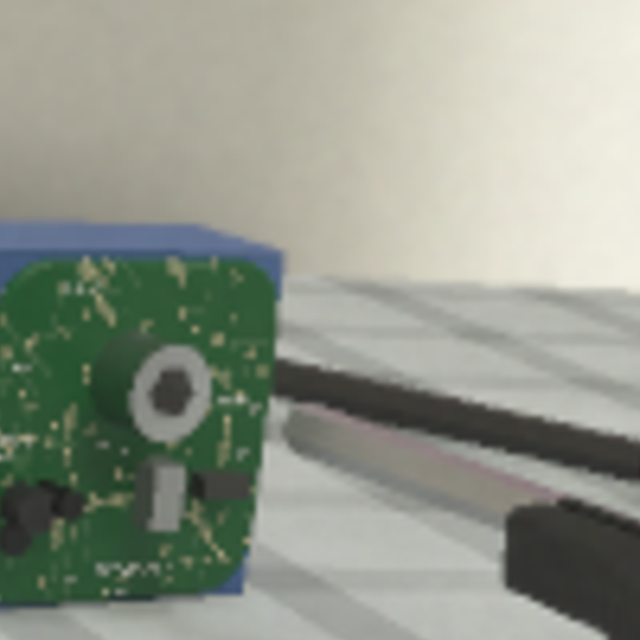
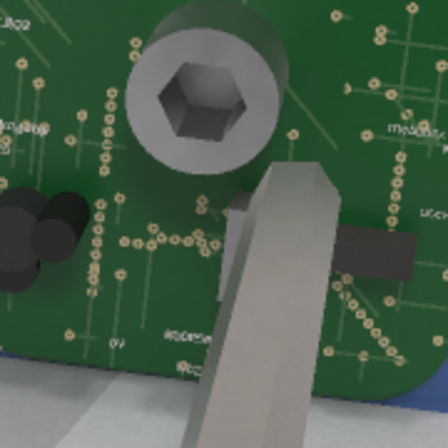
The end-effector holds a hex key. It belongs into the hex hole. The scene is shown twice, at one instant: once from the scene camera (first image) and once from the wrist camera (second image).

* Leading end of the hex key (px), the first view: (299, 426)
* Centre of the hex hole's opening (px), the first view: (171, 393)
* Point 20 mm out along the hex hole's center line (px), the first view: (270, 430)
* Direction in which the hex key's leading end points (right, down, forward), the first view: [-0.54, -0.21, 0.81]
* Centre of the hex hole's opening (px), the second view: (202, 102)
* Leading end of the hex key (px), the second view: (296, 196)
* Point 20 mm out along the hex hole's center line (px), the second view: (164, 193)
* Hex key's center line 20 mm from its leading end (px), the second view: (270, 314)
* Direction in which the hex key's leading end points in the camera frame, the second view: [0.00, -0.23, 0.97]
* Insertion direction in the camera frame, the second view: [0.00, -0.23, 0.97]
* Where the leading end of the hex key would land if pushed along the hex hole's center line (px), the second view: (311, 128)
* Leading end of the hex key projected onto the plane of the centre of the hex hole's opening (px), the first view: (227, 400)
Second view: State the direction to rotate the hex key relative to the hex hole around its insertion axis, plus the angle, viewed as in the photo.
clockwise, 7.9°
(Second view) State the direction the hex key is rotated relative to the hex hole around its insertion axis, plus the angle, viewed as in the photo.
counterclockwise, 7.9°
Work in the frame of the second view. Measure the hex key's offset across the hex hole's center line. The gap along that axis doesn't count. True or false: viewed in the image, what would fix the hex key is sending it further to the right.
False
